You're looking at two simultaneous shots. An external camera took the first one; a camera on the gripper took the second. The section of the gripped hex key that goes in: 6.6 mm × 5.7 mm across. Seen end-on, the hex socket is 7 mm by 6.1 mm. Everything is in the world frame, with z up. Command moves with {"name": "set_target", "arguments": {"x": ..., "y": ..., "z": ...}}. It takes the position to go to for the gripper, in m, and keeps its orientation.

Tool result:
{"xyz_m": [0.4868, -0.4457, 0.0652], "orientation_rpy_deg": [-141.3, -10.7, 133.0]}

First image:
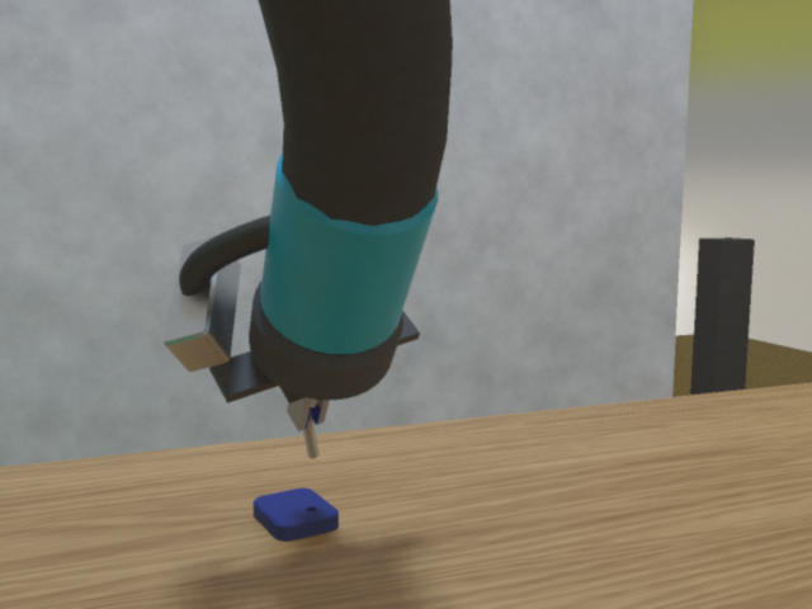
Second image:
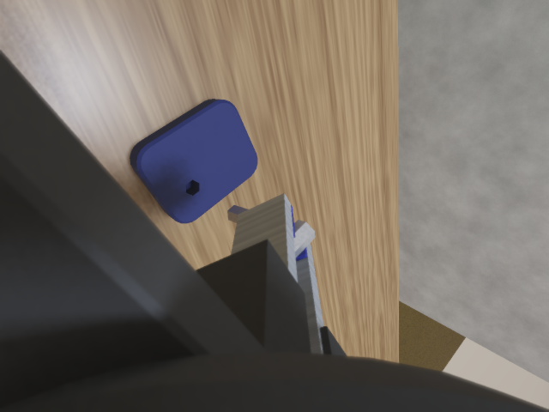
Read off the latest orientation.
[-141.3, -10.7, 133.0]

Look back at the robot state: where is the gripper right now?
[0.4868, -0.4457, 0.0652]

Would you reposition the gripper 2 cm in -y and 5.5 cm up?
{"name": "set_target", "arguments": {"x": 0.4868, "y": -0.4657, "z": 0.1202}}
